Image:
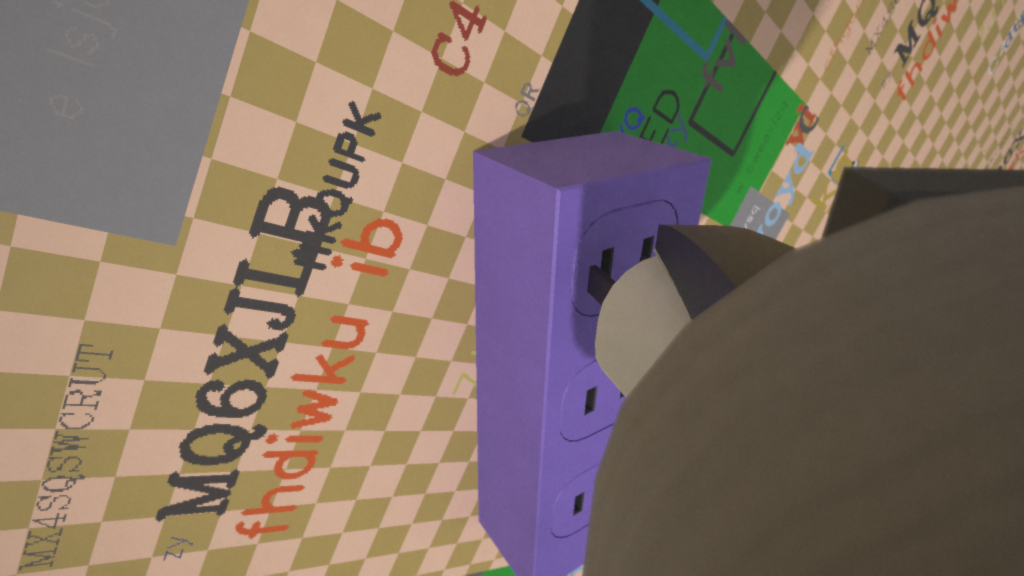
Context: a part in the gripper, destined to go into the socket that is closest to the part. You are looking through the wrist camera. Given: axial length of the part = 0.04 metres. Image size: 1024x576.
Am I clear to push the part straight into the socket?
Not yet. Tilt the part's rear end 7° toward the top of the picture and 9° away from the viewer, pivoting on its tip. Move the part 3.9 mm toward the top of the picture and 5.5 mm away from the viewer. Then guide it straight in.
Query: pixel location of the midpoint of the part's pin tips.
(615, 272)
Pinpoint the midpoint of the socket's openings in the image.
(627, 259)
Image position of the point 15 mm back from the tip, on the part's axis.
(656, 306)
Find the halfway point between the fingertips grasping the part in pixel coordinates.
(673, 316)
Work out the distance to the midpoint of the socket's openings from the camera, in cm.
12.6 cm
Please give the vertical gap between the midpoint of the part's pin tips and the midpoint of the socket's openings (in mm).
3.5
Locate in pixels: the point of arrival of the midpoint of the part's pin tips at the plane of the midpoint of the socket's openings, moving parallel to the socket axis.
(605, 266)
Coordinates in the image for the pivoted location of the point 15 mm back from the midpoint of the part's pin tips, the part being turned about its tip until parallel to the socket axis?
(667, 302)
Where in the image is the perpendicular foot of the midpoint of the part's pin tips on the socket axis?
(638, 264)
